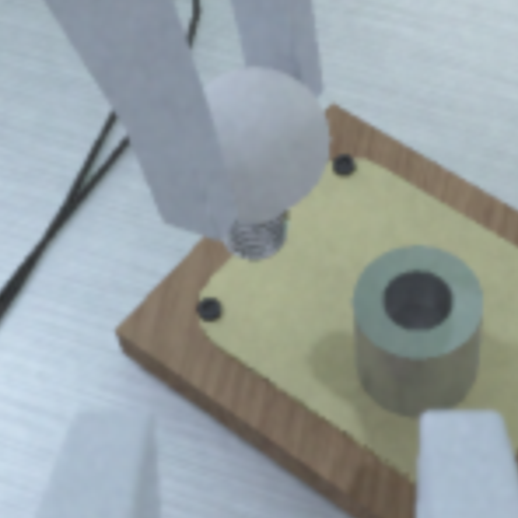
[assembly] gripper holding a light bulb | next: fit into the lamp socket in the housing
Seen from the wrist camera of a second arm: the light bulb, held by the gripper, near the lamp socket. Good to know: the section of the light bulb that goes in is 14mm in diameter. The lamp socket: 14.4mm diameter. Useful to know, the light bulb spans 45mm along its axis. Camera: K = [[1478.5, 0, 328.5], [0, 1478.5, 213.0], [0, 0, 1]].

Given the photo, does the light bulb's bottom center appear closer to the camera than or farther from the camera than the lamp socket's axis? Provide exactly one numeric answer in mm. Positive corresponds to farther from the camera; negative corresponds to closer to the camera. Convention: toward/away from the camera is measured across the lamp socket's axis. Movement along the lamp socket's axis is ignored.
16.8

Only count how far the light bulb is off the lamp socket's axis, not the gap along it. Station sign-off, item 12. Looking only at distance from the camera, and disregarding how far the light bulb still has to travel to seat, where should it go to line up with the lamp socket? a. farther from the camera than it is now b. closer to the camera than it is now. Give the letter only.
b

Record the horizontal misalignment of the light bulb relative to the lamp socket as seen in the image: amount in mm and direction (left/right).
32.3 mm left

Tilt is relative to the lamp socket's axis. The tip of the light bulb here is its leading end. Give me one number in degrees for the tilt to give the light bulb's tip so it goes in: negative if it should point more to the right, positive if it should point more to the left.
-5°
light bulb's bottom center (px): (254, 234)
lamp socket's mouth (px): (417, 300)
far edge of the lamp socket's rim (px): (414, 270)
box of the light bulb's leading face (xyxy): [221, 208, 286, 261]
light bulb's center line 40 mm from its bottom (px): (256, 111)
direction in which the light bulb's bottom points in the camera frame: [-0.05, 0.58, 0.81]
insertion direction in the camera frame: [0.04, 0.56, 0.83]
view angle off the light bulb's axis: 35°
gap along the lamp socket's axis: 3.2 mm
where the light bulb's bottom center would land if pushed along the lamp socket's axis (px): (255, 242)
